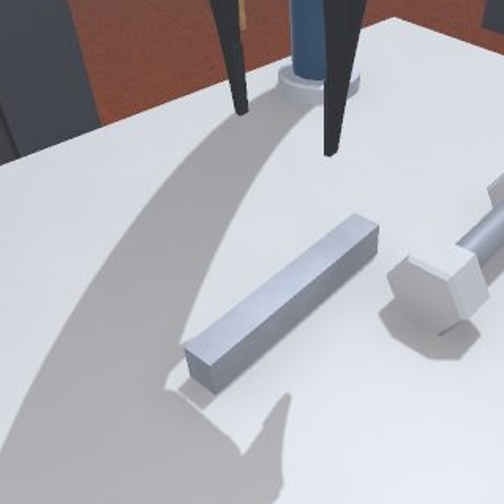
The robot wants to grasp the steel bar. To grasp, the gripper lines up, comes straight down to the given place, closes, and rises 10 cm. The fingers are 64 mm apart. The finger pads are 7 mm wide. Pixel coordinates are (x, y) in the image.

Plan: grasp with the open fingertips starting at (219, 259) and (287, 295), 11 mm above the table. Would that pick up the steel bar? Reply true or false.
false
